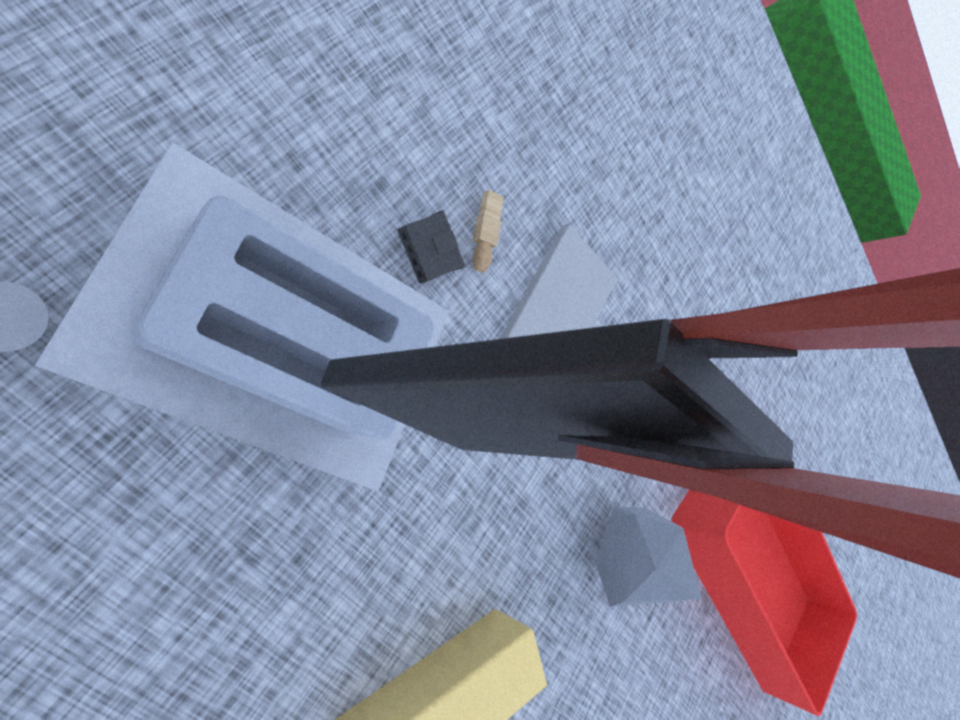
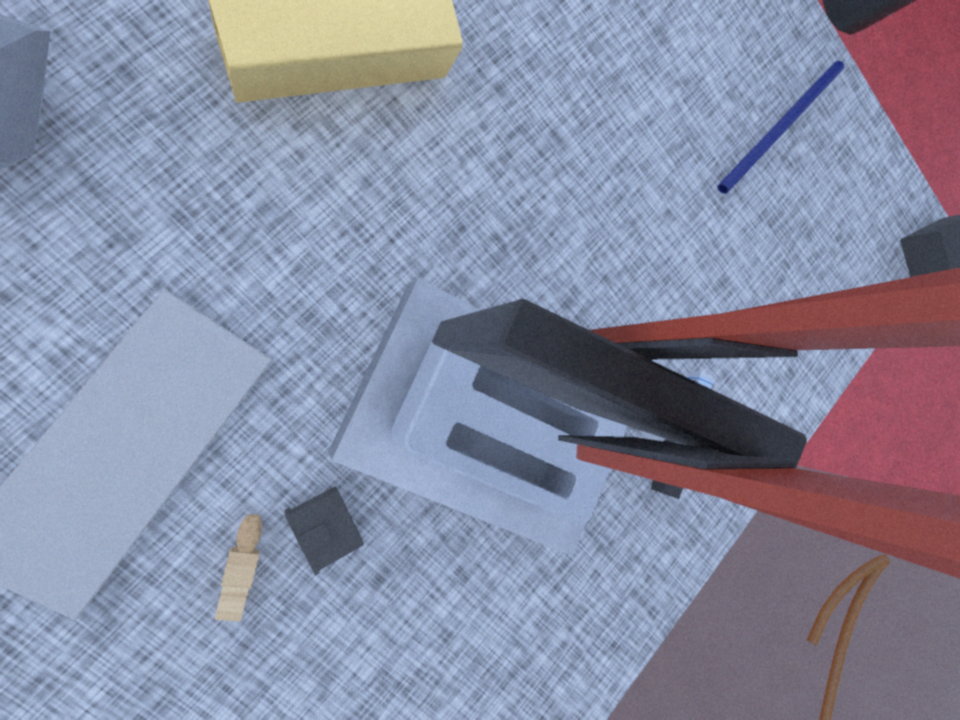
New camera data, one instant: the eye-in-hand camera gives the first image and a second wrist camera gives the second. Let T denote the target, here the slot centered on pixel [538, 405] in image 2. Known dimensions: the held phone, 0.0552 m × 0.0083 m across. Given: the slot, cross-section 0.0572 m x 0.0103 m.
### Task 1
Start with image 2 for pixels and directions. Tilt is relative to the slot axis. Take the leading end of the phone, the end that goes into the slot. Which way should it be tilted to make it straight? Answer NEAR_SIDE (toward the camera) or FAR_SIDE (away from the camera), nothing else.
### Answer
NEAR_SIDE

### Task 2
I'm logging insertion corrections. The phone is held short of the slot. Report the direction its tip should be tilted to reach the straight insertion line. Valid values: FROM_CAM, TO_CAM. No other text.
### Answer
TO_CAM

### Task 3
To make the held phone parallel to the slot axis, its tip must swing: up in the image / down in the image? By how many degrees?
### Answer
down, 3°

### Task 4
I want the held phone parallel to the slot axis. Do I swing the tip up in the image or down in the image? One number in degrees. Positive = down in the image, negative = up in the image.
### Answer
3

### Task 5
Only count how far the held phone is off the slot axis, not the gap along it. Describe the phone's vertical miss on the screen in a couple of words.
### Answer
Too far up

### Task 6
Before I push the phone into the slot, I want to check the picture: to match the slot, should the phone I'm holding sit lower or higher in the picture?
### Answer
lower

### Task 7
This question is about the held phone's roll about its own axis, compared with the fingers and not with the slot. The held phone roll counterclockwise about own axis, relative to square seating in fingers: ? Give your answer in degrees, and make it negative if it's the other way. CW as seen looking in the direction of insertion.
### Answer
-20

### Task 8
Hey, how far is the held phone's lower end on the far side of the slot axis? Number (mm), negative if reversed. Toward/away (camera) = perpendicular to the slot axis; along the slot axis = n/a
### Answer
-25.5

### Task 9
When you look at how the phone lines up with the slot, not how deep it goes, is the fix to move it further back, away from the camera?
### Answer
Yes

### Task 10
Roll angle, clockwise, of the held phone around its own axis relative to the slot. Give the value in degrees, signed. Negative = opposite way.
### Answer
-1

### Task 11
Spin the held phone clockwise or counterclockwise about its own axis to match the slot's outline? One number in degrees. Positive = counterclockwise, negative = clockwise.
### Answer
-1

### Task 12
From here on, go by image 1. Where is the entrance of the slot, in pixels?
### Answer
(292, 357)

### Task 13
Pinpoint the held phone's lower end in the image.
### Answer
(402, 408)

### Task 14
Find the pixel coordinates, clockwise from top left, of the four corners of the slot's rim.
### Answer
(210, 300), (374, 379), (363, 407), (193, 331)

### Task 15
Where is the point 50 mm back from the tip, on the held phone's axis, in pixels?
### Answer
(528, 409)

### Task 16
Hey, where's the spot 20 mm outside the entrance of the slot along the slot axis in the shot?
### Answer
(313, 354)

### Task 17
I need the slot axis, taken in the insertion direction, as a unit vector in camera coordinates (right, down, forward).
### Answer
[-0.58, 0.05, 0.81]

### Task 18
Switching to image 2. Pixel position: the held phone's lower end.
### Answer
(512, 366)

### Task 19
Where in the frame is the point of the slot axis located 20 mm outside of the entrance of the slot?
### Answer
(562, 410)

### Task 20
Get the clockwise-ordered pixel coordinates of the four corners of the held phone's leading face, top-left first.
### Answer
(442, 322), (586, 388), (578, 407), (433, 342)

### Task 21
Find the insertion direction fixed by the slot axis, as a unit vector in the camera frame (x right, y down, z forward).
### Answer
[-0.33, 0.00, 0.94]

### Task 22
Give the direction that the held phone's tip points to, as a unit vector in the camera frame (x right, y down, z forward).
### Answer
[-0.19, -0.02, 0.98]

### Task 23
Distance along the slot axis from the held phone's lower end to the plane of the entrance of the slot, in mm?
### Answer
29.1 mm

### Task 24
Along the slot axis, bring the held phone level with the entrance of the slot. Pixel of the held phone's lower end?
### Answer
(482, 364)

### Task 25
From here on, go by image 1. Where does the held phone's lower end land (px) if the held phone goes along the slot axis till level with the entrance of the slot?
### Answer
(362, 405)
